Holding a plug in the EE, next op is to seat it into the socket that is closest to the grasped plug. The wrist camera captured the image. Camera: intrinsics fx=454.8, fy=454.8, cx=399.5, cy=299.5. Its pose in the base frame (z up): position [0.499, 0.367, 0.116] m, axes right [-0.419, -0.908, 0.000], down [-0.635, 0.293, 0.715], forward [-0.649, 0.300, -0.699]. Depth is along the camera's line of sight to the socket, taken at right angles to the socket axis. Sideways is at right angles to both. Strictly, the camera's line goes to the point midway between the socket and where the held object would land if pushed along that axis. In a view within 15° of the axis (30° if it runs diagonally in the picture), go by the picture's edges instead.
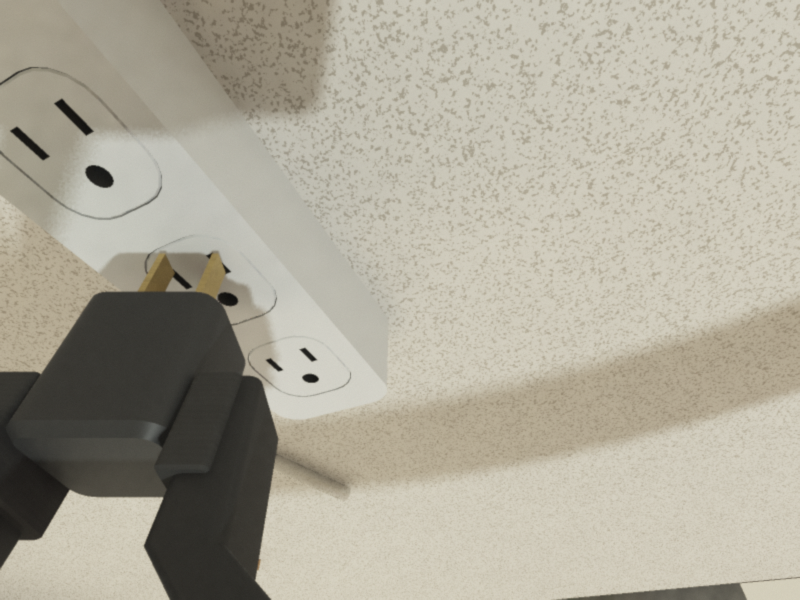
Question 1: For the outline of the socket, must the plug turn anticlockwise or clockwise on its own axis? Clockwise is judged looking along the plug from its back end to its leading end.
Anticlockwise

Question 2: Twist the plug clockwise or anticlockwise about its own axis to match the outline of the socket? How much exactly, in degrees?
25° anticlockwise

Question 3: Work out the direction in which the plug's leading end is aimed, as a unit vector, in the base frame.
[0.00, 0.00, -1.00]

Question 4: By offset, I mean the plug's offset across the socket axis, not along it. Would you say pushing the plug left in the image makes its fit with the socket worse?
Yes

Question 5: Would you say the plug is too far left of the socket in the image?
Yes

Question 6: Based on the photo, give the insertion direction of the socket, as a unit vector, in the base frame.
[0.00, 0.00, -1.00]

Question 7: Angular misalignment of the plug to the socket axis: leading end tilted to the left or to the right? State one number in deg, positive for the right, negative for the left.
0

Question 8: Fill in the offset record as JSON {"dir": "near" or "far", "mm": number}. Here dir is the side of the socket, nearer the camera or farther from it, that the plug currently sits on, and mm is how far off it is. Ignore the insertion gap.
{"dir": "near", "mm": 2.4}

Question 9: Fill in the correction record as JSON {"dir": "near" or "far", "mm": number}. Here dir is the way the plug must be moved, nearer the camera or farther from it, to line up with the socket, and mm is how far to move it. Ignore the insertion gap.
{"dir": "far", "mm": 2.4}

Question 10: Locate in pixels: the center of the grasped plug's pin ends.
(200, 277)

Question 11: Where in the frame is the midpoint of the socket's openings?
(212, 285)

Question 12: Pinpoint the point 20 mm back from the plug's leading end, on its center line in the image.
(172, 339)

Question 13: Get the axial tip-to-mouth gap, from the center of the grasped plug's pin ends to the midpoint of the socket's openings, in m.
0.0014

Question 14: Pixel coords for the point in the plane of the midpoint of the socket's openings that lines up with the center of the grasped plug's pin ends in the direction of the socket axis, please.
(201, 274)
